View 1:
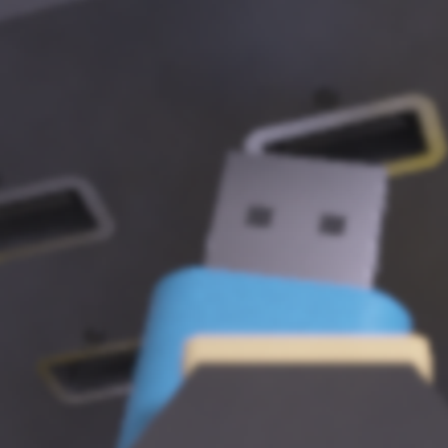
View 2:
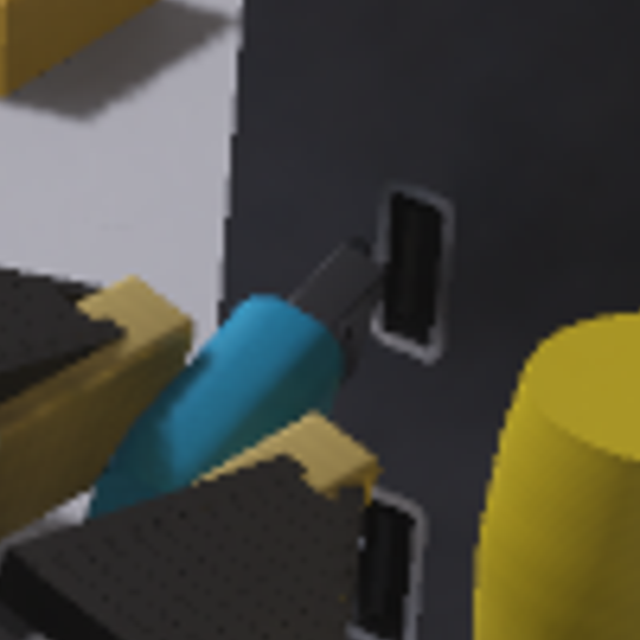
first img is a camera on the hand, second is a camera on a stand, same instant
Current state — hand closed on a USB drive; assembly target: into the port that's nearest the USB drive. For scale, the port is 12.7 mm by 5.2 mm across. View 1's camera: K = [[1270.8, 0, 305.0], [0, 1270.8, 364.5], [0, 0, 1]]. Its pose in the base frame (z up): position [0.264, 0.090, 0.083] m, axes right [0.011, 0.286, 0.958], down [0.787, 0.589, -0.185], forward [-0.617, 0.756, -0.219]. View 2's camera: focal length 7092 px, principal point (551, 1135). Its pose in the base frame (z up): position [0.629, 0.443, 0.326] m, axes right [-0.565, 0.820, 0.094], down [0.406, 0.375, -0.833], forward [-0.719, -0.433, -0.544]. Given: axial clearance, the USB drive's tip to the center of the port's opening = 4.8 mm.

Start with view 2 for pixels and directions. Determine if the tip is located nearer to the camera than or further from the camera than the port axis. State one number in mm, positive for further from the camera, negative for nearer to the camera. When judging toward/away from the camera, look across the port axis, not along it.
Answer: +3.5
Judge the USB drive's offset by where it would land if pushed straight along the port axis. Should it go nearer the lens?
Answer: Yes
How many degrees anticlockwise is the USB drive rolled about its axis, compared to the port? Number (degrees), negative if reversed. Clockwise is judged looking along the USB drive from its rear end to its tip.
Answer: -17
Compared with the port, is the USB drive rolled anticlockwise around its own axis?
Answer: no
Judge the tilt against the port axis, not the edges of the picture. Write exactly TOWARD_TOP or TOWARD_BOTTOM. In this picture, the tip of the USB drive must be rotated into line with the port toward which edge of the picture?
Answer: TOWARD_BOTTOM
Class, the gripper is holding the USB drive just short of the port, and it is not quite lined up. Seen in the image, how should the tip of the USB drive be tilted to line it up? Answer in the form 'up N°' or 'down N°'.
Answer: down 13°
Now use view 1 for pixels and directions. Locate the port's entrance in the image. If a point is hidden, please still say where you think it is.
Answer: (346, 148)
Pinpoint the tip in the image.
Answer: (307, 175)
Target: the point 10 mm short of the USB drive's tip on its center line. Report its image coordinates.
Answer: (287, 288)
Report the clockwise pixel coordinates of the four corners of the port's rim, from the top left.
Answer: (258, 142), (418, 104), (432, 154), (278, 189)
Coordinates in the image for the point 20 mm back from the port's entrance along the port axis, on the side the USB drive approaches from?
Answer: (354, 346)
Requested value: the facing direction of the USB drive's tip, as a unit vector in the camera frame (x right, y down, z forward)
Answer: [0.14, -0.88, 0.46]
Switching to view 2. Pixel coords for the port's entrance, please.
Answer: (412, 269)
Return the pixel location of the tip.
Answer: (350, 305)
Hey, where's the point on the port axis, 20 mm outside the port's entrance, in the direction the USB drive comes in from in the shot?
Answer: (267, 349)
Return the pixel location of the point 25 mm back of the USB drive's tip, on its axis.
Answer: (199, 473)
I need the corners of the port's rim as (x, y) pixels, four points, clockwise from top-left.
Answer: (392, 189), (445, 209), (431, 350), (379, 329)
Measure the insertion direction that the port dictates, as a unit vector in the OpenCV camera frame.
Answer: [0.56, -0.41, 0.72]
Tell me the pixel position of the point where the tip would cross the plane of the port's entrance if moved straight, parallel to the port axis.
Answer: (384, 287)
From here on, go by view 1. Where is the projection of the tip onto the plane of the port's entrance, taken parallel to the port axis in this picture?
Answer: (306, 132)
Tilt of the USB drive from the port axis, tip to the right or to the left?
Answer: right
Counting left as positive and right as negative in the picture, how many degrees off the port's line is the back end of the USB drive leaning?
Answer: 9°
